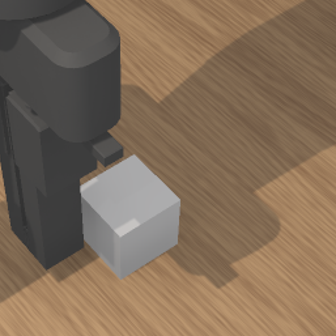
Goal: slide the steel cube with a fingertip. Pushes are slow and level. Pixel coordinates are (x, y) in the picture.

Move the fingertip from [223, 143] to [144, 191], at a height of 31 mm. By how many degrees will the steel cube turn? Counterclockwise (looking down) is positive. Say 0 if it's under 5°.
0
